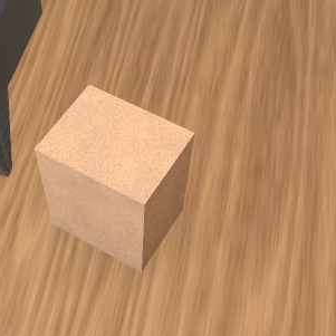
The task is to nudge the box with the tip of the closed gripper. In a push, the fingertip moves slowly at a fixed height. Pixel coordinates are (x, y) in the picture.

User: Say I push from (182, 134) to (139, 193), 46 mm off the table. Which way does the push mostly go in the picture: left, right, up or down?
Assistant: down

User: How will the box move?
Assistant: It slides, and turns clockwise by about 45° (seen from above).
